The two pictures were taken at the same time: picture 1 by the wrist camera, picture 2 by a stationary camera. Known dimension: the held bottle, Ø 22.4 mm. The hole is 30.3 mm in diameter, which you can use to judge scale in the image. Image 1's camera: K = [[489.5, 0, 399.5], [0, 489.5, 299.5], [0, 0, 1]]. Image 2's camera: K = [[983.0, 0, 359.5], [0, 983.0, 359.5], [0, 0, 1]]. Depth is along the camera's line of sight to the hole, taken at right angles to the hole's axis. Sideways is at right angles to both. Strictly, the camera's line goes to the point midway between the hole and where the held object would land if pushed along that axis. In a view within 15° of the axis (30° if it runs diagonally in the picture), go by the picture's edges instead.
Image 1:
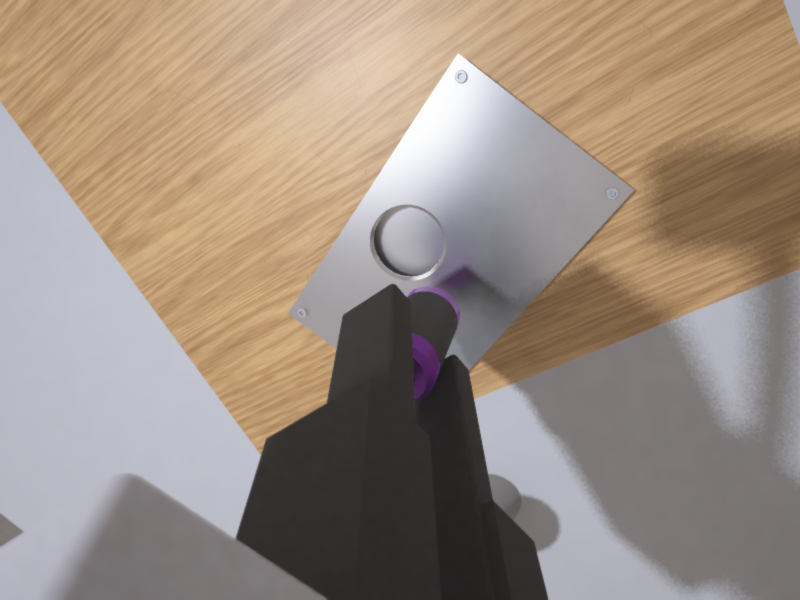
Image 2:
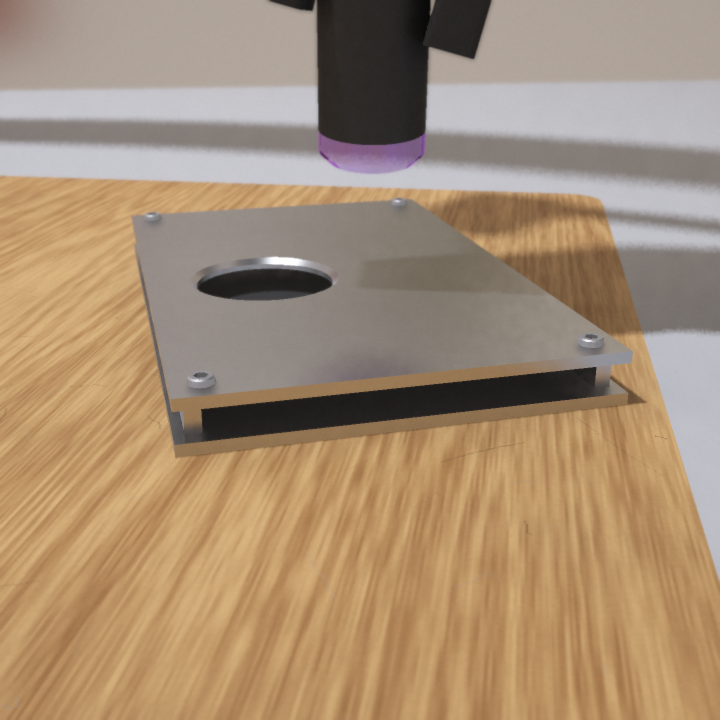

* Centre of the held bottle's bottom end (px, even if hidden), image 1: [432, 310]
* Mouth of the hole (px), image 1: [407, 243]
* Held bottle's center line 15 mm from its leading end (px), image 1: [421, 329]
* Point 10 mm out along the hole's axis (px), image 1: [403, 249]
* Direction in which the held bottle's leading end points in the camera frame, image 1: [0.29, -0.43, 0.85]
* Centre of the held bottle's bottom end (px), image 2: [371, 159]
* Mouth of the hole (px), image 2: [264, 277]
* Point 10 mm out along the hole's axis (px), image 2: [263, 233]
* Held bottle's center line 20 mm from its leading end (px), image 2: [372, 63]
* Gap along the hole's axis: 26 mm
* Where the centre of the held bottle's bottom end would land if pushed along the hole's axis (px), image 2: [371, 279]
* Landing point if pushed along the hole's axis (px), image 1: [440, 288]
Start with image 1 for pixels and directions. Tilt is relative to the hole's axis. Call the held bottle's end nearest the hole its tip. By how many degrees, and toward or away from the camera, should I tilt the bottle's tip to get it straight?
8 degrees, away from the camera.
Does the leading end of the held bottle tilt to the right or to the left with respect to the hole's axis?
Right
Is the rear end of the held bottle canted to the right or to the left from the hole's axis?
Left
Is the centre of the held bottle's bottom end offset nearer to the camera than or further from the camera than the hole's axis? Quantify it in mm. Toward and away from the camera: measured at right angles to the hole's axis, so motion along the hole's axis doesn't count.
11 mm further
